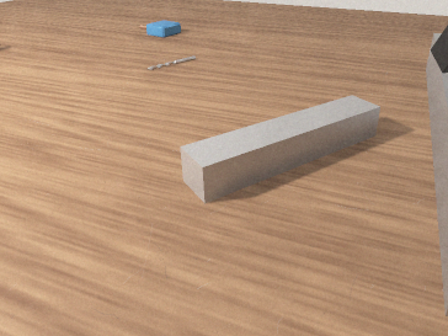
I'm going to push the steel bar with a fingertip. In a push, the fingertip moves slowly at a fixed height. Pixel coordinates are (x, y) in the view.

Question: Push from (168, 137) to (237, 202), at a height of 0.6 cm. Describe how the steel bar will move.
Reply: It slides, and turns counterclockwise by about 40° (seen from above).
